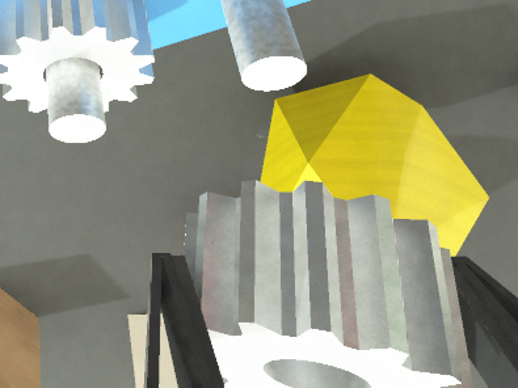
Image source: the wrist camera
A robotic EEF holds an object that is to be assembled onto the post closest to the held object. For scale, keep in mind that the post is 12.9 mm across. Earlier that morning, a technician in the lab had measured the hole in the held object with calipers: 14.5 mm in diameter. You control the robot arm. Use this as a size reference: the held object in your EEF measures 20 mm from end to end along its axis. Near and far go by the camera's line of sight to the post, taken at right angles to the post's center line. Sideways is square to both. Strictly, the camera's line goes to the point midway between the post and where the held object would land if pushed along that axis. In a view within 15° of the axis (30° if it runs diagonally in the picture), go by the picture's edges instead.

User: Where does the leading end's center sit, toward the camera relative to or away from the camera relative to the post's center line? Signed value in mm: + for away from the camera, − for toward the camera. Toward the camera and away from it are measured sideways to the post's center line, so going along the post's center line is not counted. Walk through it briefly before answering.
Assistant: Leading end at (309, 239), post at (274, 74)
Gap along the axis ≈ 35.0 mm
Pushed straight on, it lands at (256, 58)
Its miss has a component of 19.1 px toward the camera
Scale that way ≈ 2.69 px/mm
Offset = 19.1 / 2.69 = 7.1 mm
Answer: -7.1

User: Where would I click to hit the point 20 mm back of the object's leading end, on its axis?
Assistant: (316, 376)

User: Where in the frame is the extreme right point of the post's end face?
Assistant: (306, 67)

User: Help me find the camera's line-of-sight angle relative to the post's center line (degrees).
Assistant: 60 degrees

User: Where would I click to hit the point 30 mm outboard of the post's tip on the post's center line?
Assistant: (319, 222)
